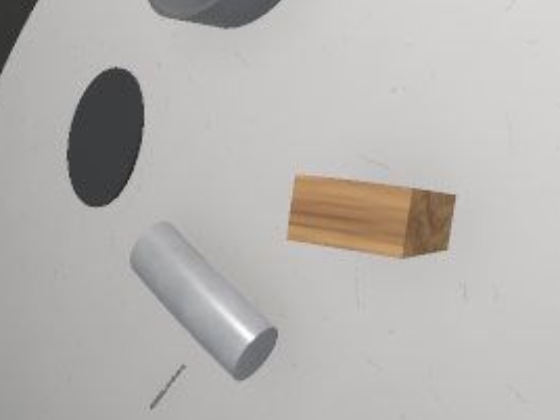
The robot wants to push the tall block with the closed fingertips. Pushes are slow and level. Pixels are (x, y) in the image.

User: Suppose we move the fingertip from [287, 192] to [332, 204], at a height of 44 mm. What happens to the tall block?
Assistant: It slides along with almost no turn.
